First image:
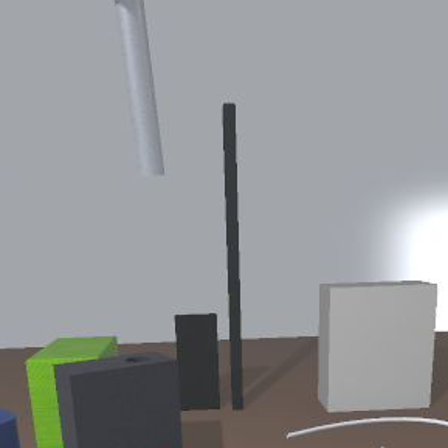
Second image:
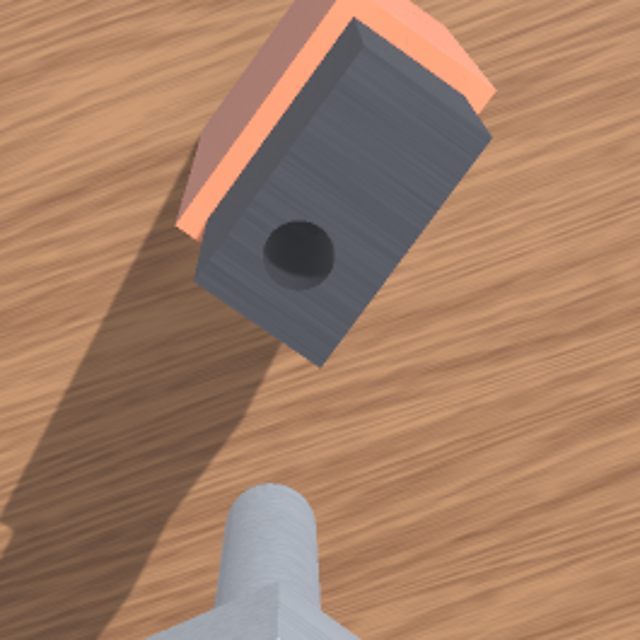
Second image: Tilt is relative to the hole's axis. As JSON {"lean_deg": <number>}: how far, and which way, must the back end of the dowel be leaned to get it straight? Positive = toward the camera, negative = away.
{"lean_deg": -8}

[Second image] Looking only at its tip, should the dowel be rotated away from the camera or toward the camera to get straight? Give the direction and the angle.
Toward the camera, 8°

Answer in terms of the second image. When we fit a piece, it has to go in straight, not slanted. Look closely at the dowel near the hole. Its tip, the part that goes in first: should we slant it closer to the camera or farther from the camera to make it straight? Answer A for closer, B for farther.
A

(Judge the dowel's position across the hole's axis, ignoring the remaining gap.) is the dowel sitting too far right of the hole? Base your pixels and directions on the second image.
no

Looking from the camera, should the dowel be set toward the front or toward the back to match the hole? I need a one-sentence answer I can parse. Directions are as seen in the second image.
It should be set toward the front.
